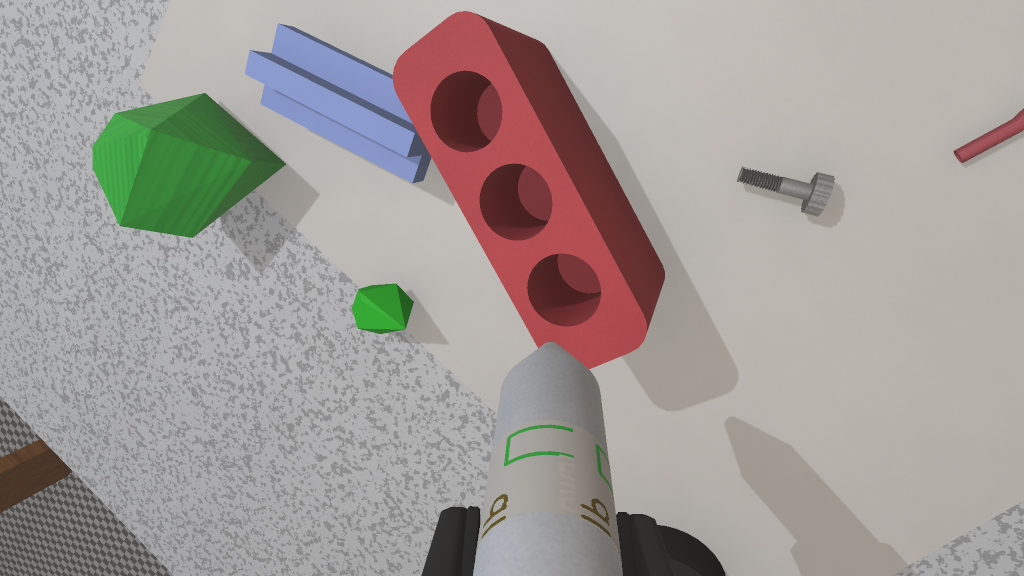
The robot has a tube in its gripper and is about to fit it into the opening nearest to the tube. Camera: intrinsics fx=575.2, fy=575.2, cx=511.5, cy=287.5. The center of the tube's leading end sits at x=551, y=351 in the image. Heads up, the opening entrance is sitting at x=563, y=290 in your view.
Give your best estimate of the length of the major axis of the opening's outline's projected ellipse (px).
76
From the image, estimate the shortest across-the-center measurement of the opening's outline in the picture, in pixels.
70
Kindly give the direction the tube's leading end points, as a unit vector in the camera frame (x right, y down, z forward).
[0.07, -0.41, 0.91]
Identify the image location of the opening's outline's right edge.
x=601, y=294
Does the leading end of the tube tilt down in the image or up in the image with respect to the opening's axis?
up
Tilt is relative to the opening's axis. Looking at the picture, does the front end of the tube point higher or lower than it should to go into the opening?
higher
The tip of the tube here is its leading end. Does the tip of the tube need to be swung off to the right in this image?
Yes.
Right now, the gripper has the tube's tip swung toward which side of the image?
Left
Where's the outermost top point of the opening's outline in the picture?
x=564, y=253
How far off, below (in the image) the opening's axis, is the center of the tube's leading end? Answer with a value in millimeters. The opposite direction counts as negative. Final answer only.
4.2
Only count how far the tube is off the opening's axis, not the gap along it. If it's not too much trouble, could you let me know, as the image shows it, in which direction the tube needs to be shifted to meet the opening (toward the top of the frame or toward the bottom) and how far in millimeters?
Toward the top of the frame, 4.2 mm
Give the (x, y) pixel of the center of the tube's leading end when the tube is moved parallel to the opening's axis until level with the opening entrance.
x=583, y=305
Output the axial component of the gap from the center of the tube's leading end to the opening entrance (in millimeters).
38.3
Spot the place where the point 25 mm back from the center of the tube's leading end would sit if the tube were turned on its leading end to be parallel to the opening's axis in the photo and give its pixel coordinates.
x=519, y=395
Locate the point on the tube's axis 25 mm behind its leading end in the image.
x=550, y=411
